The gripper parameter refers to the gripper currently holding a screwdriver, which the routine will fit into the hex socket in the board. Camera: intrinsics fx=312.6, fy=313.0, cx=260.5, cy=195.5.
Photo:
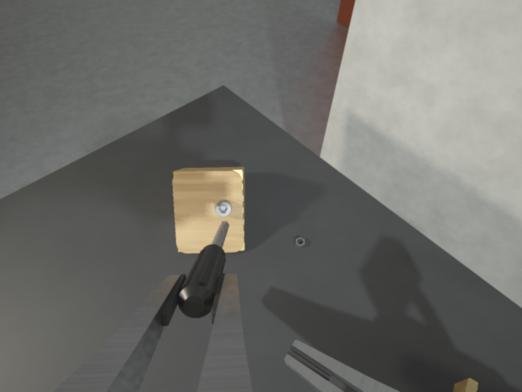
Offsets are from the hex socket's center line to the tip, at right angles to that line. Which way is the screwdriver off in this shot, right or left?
It's off to the right.
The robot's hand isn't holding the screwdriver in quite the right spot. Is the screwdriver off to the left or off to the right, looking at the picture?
It's off to the right.
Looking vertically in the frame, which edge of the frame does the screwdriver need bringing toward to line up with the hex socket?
The bottom edge
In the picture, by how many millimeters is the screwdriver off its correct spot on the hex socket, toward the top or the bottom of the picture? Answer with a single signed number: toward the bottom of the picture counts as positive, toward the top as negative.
-2.0 mm
